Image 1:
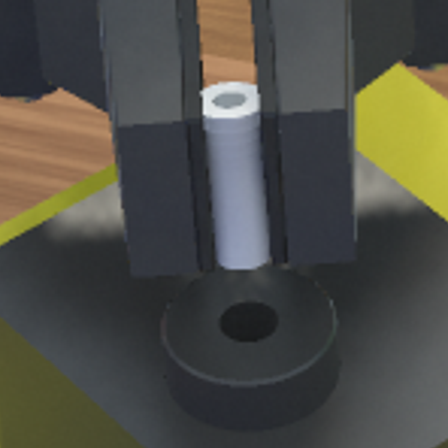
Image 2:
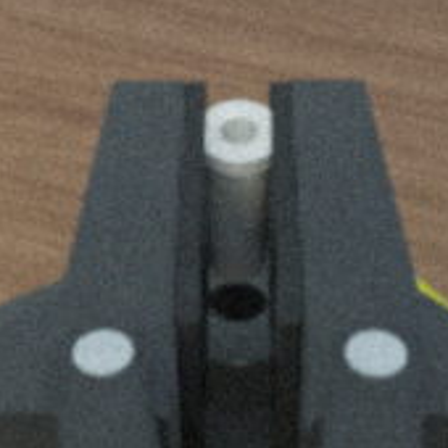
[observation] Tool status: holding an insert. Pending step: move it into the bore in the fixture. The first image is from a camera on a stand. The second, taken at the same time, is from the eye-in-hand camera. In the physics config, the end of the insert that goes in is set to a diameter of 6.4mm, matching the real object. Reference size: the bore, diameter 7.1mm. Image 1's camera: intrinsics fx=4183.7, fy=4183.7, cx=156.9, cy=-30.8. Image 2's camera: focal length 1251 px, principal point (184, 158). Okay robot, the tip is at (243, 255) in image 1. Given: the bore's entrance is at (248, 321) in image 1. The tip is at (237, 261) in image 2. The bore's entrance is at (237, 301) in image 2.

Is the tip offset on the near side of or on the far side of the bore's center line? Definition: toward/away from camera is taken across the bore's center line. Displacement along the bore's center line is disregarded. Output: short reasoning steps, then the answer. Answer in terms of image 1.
Image 1: tip at (243, 255), bore at (248, 321)
Image 2: tip at (237, 261), bore at (237, 301)
Let g be the gap along the axis, d the offset away from image 1's camera, and s the offset to the right in image 1
s ≈ 0.0 mm
In image 1 it looks 7.7 mm out along the axis: 0.73 g + 0.68 d = 7.7
In image 2 it looks 4.6 mm out along the axis: 0.75 g - 0.66 d = 4.6
Solving: g = 8.3 mm, d = 2.4 mm
So: far side
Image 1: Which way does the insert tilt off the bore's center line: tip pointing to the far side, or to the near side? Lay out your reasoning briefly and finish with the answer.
Tip at (243, 255)
20 mm back along its center line: (230, 107)
If it were straight, that would be at (233, 126)
The difference has a component of 22.6 px to the far side
At about 5.64 px/mm, that's 22.6 / 5.64 = 4.0 mm
Its top leans asin(4.0 / 20) = 12° that way, so its tip points to the near side
So: near side
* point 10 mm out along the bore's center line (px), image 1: (243, 259)
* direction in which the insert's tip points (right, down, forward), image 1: [0.09, 0.89, 0.45]
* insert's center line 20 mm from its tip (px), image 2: (239, 137)
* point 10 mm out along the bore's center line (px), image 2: (237, 235)
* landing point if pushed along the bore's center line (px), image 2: (237, 315)
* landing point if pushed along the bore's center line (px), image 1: (247, 307)
